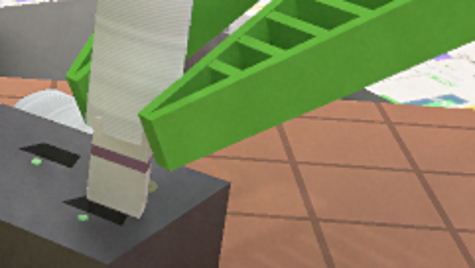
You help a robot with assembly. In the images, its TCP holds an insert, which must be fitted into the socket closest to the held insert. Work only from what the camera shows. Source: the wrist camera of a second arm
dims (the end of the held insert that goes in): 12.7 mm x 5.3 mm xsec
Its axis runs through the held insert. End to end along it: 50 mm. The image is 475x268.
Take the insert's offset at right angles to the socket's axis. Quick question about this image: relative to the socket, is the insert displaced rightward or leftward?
It's displaced rightward.
